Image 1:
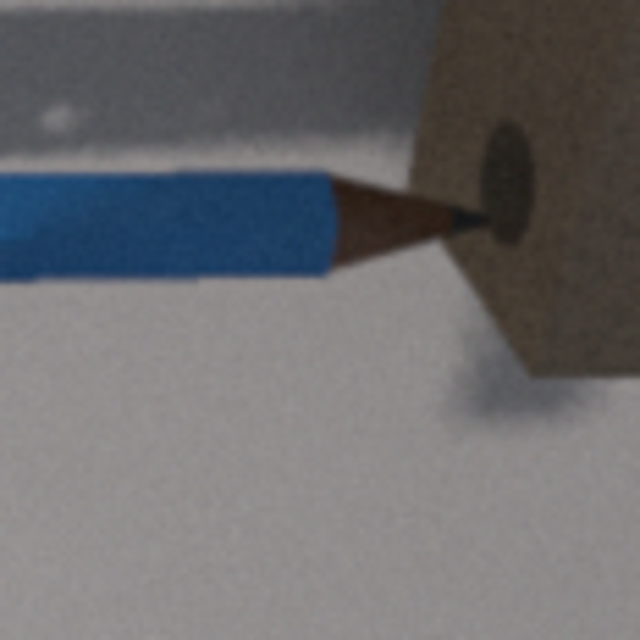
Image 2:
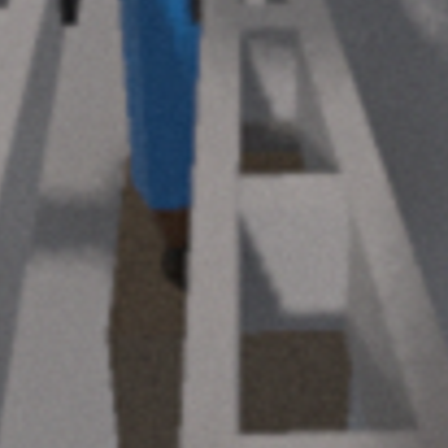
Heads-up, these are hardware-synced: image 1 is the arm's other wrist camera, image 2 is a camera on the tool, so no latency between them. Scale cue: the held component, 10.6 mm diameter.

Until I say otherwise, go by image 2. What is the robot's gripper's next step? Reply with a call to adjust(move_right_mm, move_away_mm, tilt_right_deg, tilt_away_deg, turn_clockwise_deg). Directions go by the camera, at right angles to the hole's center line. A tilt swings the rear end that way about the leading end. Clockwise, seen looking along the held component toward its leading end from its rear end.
adjust(3.3, 0.1, 0, 0, 0)
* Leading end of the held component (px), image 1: (486, 220)
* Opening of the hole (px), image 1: (506, 184)
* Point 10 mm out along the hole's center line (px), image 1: (391, 186)
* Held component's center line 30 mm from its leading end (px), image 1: (144, 225)
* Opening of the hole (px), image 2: (200, 260)
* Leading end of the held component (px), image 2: (176, 256)
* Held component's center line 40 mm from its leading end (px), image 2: (164, 34)
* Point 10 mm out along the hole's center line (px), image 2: (198, 209)
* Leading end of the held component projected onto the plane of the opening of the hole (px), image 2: (176, 262)
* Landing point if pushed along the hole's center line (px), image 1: (500, 219)
